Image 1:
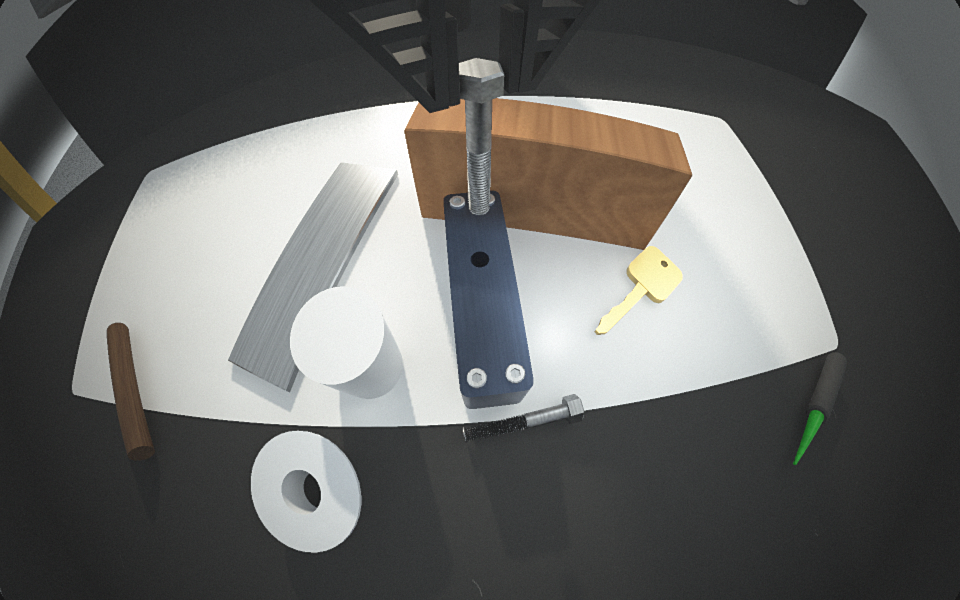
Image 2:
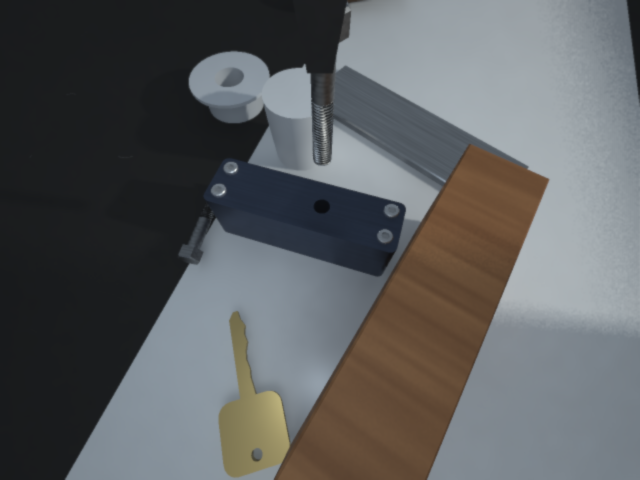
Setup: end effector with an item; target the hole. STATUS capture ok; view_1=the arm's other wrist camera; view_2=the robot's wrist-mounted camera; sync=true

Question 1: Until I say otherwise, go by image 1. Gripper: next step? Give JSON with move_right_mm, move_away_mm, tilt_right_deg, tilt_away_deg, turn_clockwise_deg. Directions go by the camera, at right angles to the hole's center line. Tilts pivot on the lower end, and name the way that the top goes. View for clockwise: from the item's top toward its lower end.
{"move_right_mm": 0.2, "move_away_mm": 0.1, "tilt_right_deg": 0, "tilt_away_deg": 0, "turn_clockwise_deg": 0}
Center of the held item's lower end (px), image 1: (479, 207)
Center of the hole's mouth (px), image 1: (479, 259)
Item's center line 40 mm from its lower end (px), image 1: (478, 84)
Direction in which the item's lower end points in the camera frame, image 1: [0.00, 0.43, 0.90]
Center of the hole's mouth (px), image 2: (321, 206)
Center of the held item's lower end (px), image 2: (322, 159)
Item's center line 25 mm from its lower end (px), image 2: (322, 90)
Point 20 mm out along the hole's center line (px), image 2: (322, 175)
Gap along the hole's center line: 28 mm
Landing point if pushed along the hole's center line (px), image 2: (321, 206)
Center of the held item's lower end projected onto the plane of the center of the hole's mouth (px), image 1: (479, 259)
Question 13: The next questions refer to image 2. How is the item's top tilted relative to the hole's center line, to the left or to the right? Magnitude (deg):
0 deg
